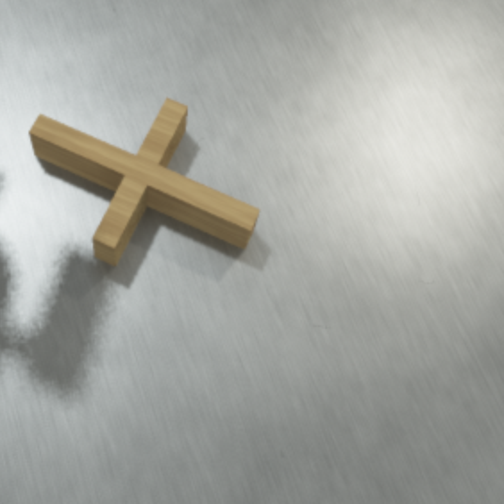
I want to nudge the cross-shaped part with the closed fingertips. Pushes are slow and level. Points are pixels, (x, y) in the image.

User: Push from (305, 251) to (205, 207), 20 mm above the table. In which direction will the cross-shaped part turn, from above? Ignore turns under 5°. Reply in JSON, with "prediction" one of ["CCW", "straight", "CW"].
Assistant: {"prediction": "straight"}
